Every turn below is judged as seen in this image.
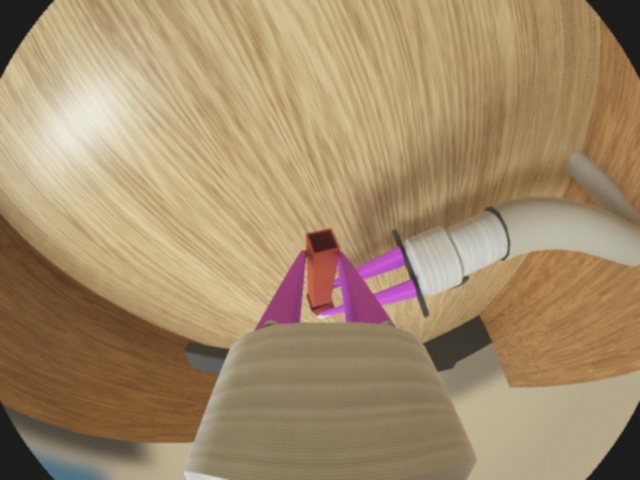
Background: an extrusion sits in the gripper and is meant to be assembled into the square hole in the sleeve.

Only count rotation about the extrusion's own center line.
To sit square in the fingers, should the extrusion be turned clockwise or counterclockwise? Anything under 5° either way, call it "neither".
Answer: Clockwise
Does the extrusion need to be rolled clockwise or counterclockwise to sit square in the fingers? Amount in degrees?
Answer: Clockwise, 17°
